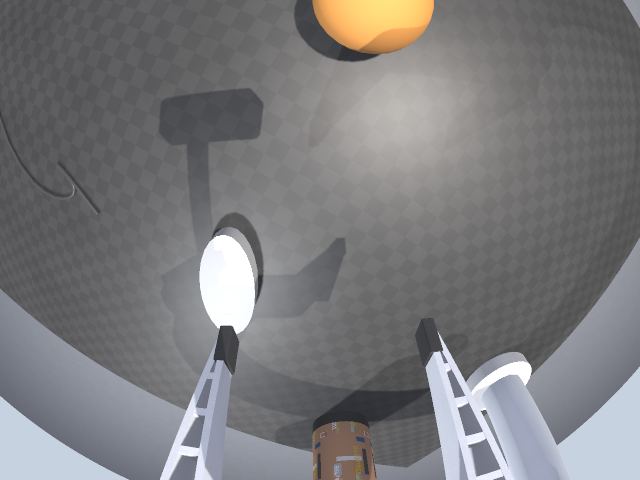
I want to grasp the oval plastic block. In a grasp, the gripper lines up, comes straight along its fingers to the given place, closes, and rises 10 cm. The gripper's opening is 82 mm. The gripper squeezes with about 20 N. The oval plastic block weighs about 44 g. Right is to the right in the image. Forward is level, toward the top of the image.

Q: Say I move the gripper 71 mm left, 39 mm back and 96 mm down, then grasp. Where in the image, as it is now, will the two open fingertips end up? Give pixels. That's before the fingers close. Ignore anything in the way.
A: (186, 287) and (282, 287)

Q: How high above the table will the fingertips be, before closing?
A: 5 mm

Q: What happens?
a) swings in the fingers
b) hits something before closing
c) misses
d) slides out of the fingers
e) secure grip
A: e

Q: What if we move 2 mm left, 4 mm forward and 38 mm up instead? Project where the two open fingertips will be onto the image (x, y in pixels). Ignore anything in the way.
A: (207, 393) and (441, 385)

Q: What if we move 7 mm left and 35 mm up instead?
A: (200, 393) and (424, 389)

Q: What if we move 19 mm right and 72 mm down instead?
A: (289, 259) and (413, 255)

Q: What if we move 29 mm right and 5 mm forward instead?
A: (300, 327) and (475, 314)

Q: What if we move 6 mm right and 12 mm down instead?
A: (253, 318) and (422, 311)

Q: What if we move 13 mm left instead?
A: (208, 332) and (389, 329)

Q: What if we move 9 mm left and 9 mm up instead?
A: (212, 346) and (403, 341)

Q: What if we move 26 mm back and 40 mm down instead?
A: (256, 321) and (391, 316)
